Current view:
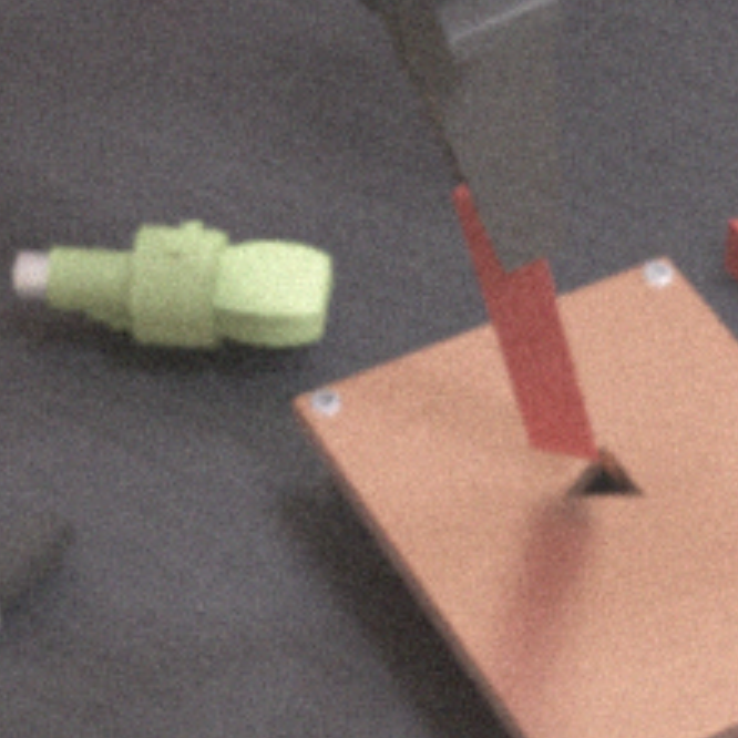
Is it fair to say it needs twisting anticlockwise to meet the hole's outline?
Yes
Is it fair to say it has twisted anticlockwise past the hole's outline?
No
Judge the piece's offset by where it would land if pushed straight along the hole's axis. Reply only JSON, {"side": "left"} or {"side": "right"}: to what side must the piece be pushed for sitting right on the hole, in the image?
{"side": "right"}
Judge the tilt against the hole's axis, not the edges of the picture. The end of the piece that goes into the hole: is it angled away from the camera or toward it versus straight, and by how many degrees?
Away from the camera, 7°
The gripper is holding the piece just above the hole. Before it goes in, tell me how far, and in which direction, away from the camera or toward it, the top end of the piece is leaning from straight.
7 degrees, toward the camera
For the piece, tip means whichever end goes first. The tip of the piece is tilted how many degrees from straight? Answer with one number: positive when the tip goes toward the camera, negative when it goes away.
-7°
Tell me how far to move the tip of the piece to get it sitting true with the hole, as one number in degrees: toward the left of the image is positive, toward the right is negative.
11°
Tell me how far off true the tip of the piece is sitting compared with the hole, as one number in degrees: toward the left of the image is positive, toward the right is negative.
-11°
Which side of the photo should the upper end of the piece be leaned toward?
The right.
